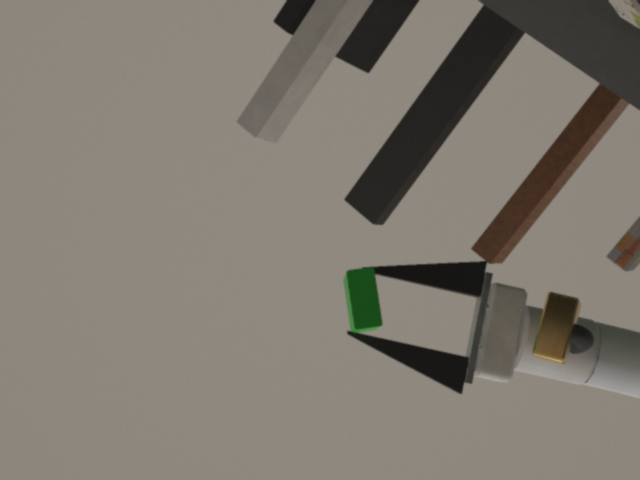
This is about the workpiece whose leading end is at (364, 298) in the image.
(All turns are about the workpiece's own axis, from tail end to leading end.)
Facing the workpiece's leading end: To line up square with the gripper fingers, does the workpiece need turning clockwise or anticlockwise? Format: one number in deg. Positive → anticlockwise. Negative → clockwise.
-20

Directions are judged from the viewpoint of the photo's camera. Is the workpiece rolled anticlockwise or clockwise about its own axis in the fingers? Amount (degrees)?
anticlockwise, 20°

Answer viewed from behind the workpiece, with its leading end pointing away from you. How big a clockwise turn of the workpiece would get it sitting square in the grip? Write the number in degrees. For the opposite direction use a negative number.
-20
